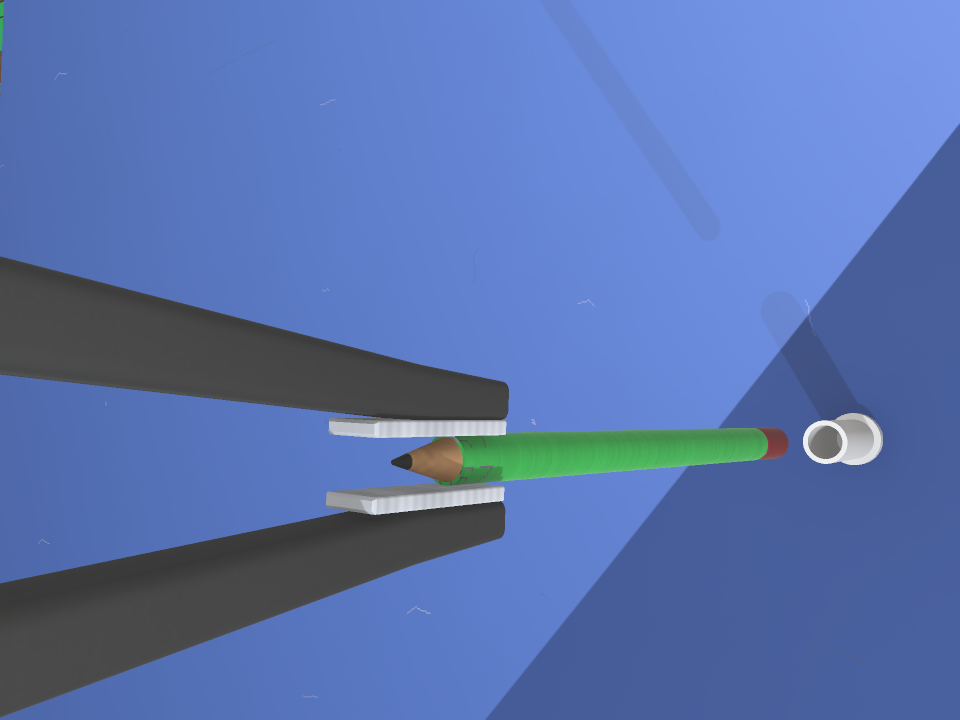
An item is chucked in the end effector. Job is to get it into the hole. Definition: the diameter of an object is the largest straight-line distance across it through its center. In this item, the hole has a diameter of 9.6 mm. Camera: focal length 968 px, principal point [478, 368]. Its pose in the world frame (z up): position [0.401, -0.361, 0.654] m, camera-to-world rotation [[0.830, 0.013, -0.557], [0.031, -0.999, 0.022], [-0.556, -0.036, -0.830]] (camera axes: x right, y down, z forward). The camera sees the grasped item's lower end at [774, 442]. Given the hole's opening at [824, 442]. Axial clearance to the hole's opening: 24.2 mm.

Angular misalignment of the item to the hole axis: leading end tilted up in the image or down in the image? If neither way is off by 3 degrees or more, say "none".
none

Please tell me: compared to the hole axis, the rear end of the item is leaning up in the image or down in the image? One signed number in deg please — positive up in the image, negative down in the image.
0

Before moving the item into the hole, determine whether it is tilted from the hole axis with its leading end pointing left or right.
Right

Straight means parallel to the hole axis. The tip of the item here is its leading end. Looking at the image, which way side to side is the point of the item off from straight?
Right

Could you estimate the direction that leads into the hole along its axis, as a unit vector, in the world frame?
[0.00, 0.00, -1.00]

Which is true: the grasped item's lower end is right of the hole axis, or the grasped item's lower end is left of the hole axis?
Left

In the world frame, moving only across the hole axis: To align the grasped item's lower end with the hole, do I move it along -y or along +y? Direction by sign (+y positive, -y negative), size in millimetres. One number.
-0.1

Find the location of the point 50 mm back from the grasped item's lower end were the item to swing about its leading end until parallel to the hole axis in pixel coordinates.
[708, 449]

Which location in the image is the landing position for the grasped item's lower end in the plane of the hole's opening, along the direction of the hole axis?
[800, 440]

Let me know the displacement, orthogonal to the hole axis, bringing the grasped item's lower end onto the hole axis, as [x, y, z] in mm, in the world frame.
[7.0, -0.1, 0.0]

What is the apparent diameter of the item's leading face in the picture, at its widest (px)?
24 px

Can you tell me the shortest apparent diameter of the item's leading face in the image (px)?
23 px

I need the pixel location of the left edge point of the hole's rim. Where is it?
[807, 441]

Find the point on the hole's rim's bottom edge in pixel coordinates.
[825, 459]

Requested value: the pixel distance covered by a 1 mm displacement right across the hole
3.6
